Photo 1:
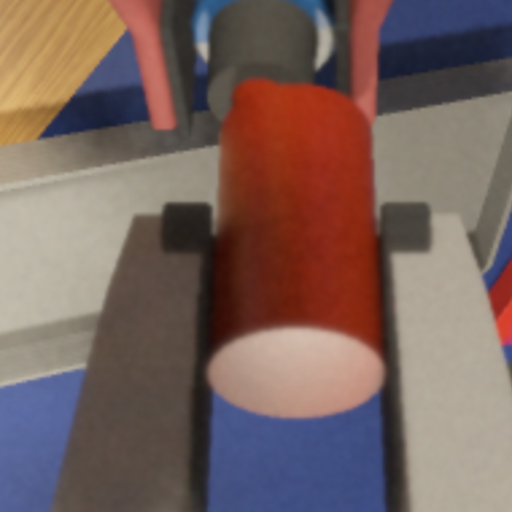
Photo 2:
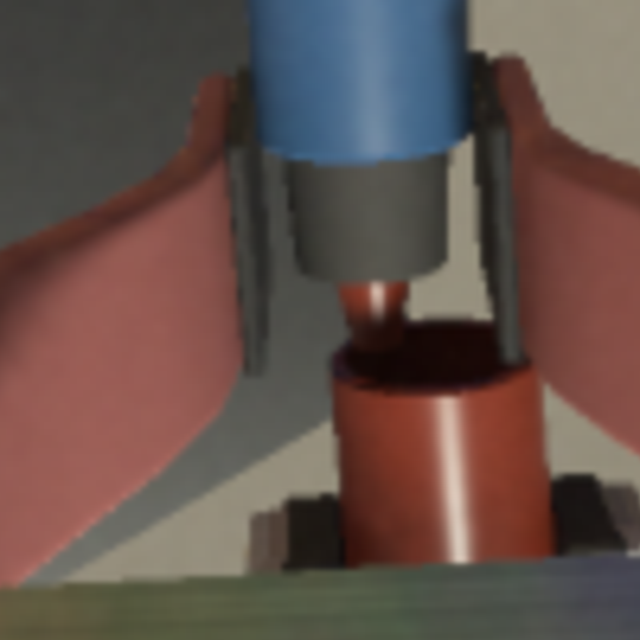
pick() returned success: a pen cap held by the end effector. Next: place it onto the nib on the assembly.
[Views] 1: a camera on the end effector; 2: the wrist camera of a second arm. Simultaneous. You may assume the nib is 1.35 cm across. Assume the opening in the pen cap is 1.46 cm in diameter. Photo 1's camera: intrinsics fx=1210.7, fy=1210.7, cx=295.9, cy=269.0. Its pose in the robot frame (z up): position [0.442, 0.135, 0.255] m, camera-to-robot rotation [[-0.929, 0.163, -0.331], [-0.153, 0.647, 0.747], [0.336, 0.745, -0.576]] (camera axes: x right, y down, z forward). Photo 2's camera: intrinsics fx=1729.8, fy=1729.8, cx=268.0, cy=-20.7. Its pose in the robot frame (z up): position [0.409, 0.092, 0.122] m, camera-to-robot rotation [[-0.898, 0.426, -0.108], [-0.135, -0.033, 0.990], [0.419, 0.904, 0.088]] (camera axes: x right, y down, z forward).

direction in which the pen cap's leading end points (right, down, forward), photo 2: [-0.09, -0.99, -0.14]
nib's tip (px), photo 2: [376, 342]
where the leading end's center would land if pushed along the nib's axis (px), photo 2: [433, 348]
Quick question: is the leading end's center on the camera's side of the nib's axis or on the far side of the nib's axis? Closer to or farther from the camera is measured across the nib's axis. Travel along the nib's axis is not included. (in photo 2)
camera's side
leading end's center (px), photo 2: [433, 352]
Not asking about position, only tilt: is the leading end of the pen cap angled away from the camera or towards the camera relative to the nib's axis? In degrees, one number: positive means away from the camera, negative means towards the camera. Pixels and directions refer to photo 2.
-1
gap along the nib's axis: 0.4 mm
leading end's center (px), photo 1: [296, 135]
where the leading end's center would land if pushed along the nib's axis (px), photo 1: [296, 133]
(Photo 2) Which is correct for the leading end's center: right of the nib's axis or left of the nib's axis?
right
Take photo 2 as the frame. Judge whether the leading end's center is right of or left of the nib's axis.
right
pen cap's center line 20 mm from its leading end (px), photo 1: [296, 284]
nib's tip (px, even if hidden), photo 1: [257, 144]
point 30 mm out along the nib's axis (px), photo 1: [242, 373]
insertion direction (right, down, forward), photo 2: [-0.06, -0.99, -0.14]
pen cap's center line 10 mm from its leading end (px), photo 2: [443, 471]
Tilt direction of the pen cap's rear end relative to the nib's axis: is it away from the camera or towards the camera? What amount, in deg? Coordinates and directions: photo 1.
0°
